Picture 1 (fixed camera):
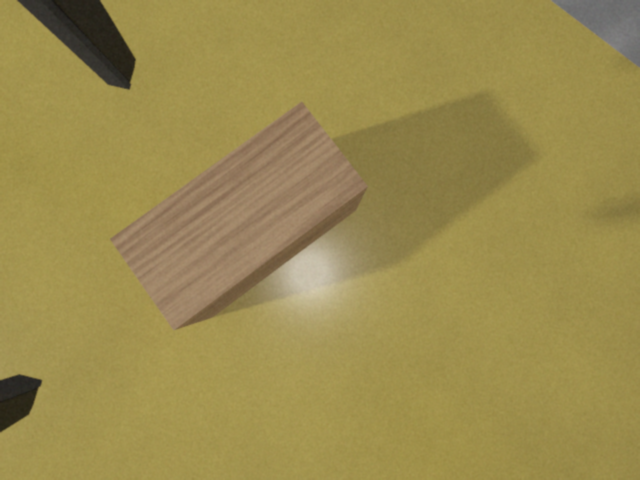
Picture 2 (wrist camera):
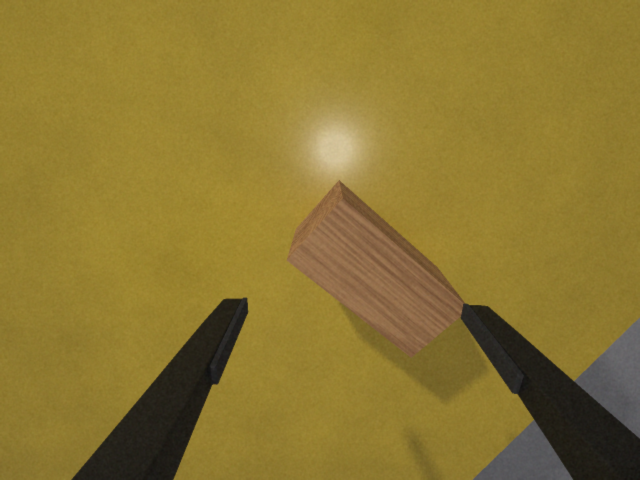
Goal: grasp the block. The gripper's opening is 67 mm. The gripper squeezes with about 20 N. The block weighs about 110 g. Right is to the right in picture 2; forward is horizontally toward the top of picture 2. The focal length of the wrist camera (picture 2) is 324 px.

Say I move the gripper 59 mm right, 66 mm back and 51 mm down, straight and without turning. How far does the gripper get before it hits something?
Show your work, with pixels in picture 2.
Path of the gripper's tip: (354, 307) to (453, 365)
Height above the table: 108 mm to 56 mm
Nothing is in the way.
Answer: All the way

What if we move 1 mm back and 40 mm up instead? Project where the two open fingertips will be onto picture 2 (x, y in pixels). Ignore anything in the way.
(202, 414) and (539, 425)

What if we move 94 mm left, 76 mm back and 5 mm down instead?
(38, 454) and (199, 459)

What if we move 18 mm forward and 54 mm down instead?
(272, 206) and (420, 210)
